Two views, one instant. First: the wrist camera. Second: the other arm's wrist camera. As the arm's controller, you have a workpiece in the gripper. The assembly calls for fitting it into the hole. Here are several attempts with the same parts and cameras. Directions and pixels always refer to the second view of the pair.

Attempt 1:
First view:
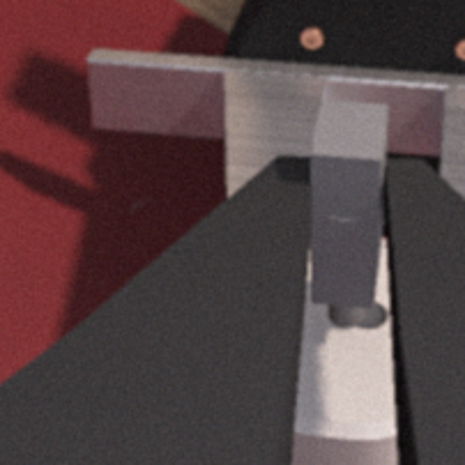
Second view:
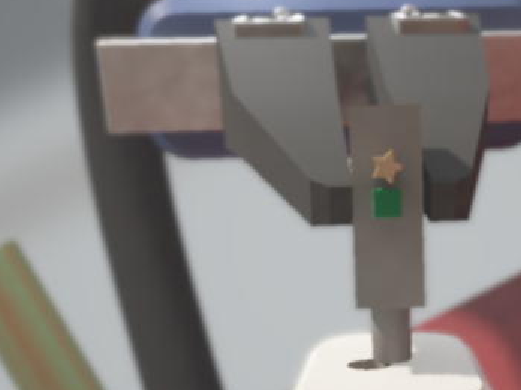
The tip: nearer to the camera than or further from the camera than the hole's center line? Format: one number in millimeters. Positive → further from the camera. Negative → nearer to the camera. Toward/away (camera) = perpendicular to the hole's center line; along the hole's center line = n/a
+1.0
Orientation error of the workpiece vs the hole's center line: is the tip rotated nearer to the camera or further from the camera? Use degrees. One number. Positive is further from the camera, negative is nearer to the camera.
0
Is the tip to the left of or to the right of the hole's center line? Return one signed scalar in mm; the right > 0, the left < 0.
+3.1
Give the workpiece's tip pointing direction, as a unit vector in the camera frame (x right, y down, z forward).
[0.03, 1.00, 0.07]
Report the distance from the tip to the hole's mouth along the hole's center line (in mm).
0.4 mm

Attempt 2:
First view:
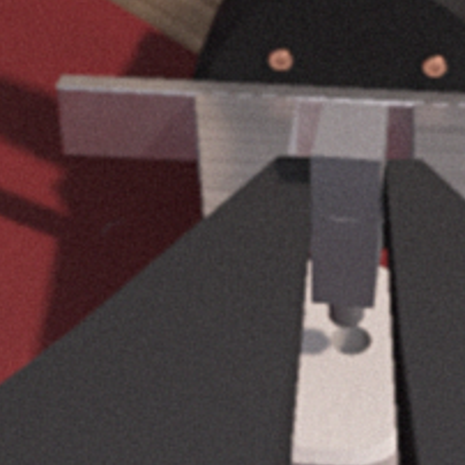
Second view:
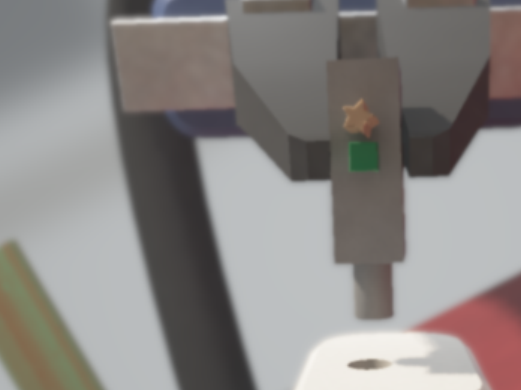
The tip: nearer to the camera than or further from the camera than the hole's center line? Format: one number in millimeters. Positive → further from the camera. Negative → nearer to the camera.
+1.2
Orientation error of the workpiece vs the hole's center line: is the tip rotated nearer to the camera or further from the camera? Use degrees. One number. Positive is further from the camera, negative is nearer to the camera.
0
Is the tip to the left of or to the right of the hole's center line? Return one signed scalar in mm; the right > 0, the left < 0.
+0.8
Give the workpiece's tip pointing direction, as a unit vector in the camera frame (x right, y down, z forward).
[0.03, 1.00, 0.07]
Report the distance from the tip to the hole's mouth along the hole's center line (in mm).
6.2 mm
